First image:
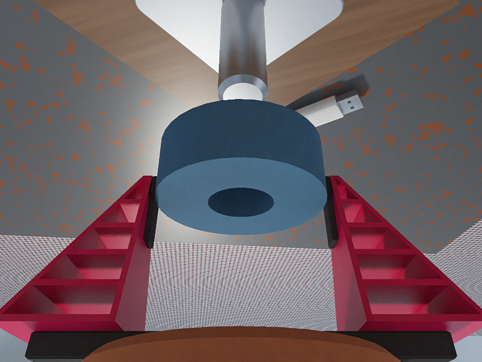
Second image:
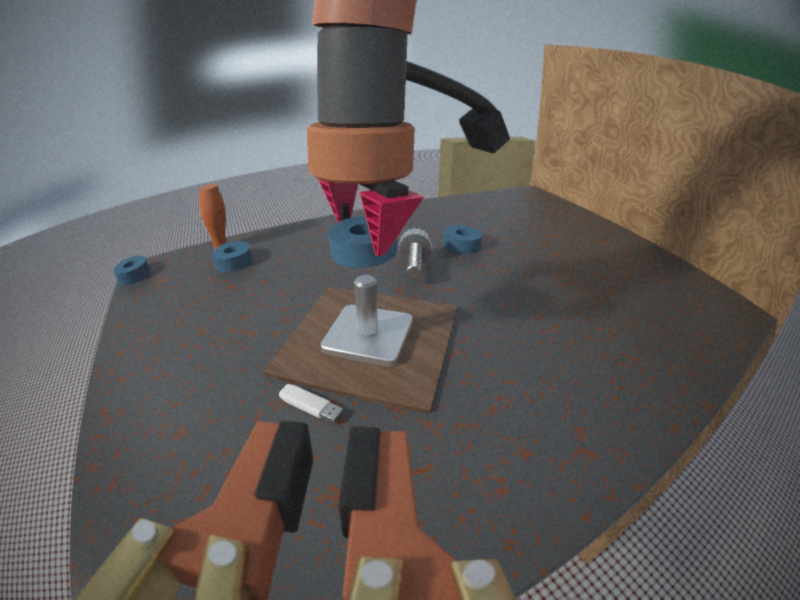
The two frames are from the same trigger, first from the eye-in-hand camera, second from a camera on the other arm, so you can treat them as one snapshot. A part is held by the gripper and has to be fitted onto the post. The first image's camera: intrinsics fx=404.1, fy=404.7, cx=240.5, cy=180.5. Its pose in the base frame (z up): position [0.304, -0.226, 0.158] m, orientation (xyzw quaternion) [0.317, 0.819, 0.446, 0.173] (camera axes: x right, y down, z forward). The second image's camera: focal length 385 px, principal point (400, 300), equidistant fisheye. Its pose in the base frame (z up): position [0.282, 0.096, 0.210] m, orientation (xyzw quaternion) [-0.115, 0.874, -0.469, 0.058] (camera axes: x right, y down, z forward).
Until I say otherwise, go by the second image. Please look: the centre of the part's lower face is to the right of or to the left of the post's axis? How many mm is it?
0.4 mm right
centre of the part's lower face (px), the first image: (241, 150)
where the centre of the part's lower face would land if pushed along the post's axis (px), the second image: (365, 278)
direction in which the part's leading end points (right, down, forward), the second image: [0.05, 0.81, 0.58]
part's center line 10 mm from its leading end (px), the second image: (363, 239)
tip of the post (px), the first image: (242, 97)
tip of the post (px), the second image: (365, 279)
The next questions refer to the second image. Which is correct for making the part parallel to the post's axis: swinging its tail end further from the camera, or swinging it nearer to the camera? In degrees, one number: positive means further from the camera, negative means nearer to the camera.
2
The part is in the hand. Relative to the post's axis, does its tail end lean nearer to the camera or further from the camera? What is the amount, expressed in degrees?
2° nearer
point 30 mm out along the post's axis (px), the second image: (363, 244)
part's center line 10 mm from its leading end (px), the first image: (241, 178)
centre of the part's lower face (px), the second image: (364, 251)
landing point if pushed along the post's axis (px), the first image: (241, 95)
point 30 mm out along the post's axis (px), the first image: (243, 167)
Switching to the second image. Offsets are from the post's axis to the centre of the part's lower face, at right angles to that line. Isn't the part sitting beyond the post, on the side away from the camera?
Yes
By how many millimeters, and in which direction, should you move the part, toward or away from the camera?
0.9 mm toward the camera
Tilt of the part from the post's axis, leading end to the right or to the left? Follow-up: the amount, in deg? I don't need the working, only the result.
3° right
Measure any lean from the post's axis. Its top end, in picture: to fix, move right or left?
right
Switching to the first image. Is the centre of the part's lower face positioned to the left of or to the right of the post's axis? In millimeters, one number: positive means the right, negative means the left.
-0.6
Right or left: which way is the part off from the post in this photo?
It's off to the left.
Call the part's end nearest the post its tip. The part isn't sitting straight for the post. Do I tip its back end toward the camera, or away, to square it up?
Toward
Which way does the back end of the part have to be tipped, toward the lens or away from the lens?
Toward the lens
